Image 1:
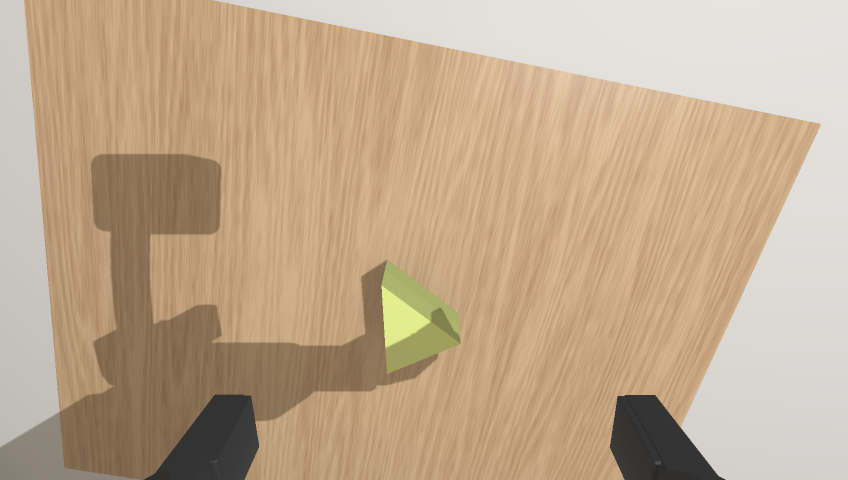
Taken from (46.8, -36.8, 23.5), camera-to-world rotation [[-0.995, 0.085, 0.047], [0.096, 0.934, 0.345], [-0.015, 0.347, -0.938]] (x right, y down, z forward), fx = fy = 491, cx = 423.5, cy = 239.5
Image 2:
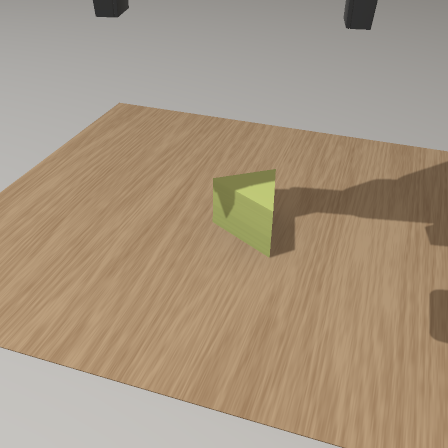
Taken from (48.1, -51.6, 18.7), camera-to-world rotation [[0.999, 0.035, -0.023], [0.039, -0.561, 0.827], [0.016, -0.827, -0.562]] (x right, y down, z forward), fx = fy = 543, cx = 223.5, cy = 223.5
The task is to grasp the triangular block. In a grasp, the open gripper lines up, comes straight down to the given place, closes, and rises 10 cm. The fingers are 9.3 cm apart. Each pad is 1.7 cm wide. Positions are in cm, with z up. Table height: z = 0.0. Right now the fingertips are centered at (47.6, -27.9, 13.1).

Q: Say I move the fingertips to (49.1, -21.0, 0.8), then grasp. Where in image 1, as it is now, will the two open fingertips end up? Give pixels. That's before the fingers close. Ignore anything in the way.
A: (330, 369) and (501, 369)

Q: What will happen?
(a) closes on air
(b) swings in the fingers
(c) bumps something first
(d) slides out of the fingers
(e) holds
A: a

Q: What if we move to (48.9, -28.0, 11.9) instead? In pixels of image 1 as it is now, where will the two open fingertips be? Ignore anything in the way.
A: (225, 393) and (553, 394)

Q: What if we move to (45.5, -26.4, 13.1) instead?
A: (344, 460) and (691, 461)

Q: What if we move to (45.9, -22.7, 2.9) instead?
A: (381, 361) and (571, 361)

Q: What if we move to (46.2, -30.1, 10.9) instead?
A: (311, 303) and (637, 302)

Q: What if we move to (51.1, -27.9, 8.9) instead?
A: (197, 343) and (466, 342)

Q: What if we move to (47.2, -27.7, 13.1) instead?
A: (273, 426) and (629, 427)
